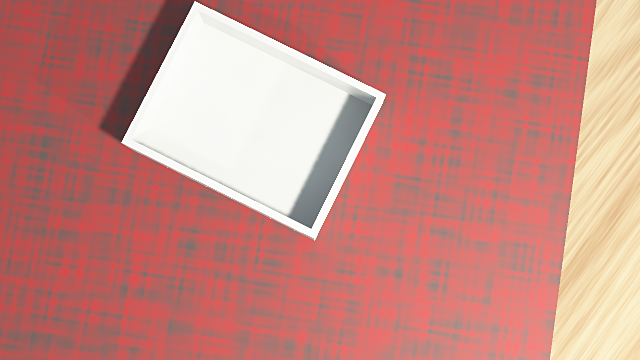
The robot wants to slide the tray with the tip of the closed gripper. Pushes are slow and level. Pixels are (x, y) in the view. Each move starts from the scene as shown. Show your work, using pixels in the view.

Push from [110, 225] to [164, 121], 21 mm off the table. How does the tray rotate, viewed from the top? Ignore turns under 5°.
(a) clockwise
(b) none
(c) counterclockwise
Center of mass: [256, 123]
Looking along the push, its line passes 46 mm left of the center of mass.
Pushing on the left turns it clockwise.
Answer: a

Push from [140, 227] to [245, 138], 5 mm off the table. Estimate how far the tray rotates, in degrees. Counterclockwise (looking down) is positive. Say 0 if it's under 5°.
Center of mass: [256, 123]
Looking along the push, its line passes 1 mm right of the center of mass.
That leaves almost no lever to turn it.
Answer: 0
